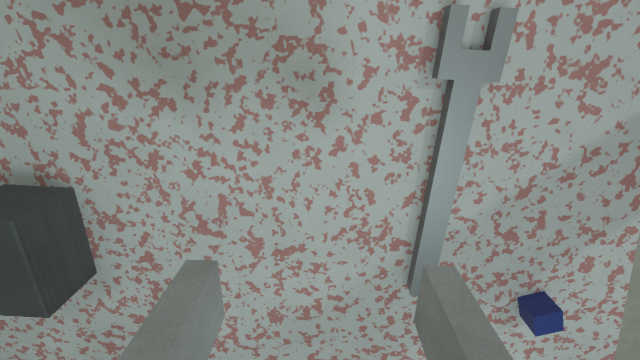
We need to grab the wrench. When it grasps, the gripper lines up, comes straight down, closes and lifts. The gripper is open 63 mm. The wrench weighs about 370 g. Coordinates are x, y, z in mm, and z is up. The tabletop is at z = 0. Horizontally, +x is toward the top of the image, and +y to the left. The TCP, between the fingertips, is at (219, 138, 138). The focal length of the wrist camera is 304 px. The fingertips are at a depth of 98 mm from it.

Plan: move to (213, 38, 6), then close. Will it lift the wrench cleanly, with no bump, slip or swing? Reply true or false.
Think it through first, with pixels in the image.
Open fingertips: (417, 169) and (504, 171)
Their height above the table: 6 mm
Way in: clear.
The fingers overlap it by 4 mm from their tips.
Width at the pads: 18 mm
Once gripped, the pads press on it head-on.
Weight: about 370 g
Center of mass: (446, 162), 5 mm horizontally from the middle of where it's gripped
The pads can hold that.
Answer: true

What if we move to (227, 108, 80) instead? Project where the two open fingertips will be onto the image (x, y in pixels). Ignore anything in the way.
(318, 194) and (448, 197)

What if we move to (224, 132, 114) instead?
(255, 235) and (417, 239)

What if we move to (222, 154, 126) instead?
(186, 257) and (363, 262)

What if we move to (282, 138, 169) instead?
(105, 101) and (528, 110)

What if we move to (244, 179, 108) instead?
(131, 182) and (294, 185)

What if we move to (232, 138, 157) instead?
(190, 303) and (446, 310)

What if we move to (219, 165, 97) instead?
(191, 222) and (331, 226)
